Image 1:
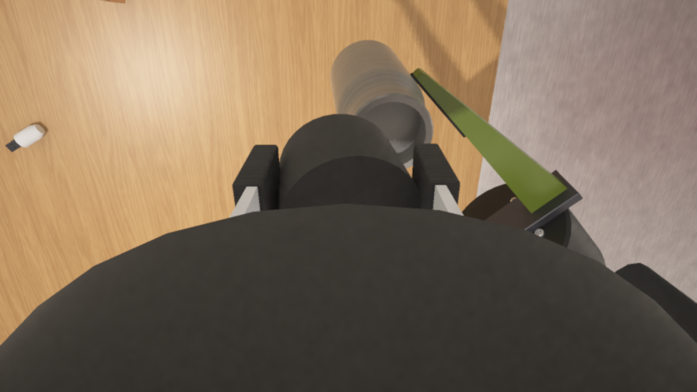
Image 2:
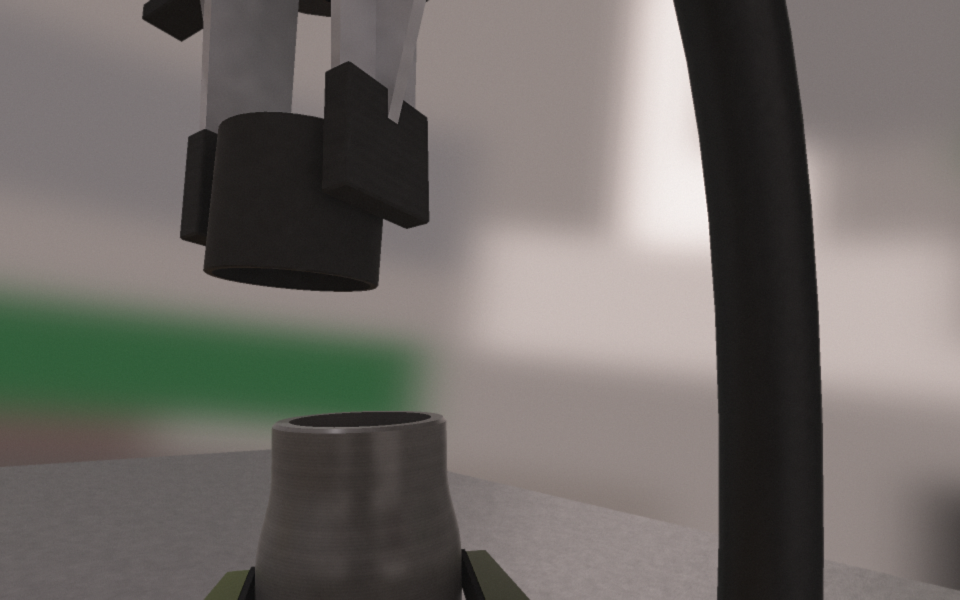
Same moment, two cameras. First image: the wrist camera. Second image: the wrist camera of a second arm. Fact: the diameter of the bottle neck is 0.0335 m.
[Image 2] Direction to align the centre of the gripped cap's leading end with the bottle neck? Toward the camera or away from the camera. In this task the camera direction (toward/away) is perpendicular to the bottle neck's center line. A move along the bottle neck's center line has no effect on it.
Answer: Toward

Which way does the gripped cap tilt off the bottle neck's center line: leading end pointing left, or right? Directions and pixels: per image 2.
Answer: Left

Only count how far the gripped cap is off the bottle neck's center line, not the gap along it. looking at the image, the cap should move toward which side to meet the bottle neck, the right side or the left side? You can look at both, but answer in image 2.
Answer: the right side

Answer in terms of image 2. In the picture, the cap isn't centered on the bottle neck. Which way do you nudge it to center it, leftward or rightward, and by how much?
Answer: Rightward, 13.9 mm
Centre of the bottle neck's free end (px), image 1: (391, 136)
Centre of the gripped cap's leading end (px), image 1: (337, 169)
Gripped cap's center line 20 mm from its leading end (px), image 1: (346, 200)
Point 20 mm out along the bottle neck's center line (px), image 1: (401, 160)
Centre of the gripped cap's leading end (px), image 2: (294, 280)
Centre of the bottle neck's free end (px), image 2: (361, 418)
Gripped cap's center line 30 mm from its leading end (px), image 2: (305, 152)
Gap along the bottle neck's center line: 29.5 mm
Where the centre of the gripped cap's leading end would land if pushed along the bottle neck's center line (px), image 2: (292, 413)
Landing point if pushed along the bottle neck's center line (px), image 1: (332, 132)

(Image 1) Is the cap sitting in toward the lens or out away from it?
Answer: in
